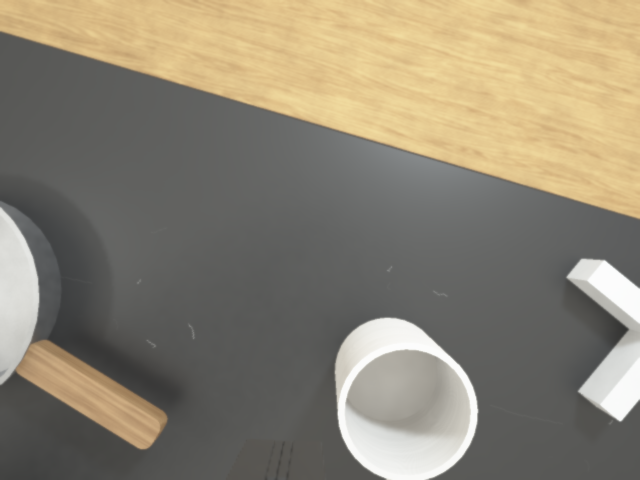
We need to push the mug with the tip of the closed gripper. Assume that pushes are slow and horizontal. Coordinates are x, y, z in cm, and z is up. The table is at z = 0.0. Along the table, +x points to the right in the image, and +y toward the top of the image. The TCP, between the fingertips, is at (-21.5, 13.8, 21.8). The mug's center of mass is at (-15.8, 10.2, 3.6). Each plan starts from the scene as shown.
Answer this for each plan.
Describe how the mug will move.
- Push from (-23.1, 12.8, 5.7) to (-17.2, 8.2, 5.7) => It slides, and turns counterclockwise by about 30° (seen from above).
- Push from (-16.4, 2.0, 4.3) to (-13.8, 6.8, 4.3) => It slides, and turns counterclockwise by about 20° (seen from above).
